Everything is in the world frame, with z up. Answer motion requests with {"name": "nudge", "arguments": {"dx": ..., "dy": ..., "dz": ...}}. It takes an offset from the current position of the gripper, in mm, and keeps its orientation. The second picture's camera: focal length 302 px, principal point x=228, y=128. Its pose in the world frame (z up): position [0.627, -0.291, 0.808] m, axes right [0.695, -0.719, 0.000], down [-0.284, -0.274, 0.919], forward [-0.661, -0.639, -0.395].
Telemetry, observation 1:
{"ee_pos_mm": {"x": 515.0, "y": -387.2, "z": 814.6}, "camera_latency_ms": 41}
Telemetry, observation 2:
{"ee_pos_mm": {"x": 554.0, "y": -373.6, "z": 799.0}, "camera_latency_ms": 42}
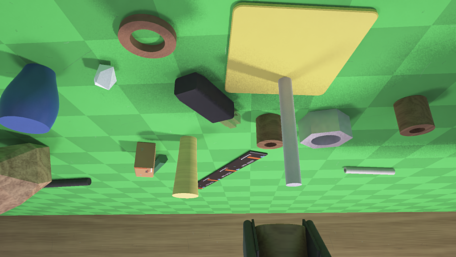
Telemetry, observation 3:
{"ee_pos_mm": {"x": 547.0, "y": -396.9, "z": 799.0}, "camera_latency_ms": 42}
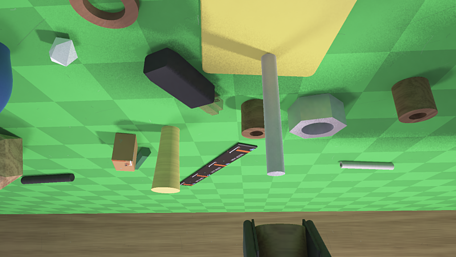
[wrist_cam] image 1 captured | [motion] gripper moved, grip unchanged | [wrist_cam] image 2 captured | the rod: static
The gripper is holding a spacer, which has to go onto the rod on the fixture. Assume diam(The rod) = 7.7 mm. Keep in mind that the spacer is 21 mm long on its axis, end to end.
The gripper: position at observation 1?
{"x": 515.0, "y": -387.2, "z": 814.6}
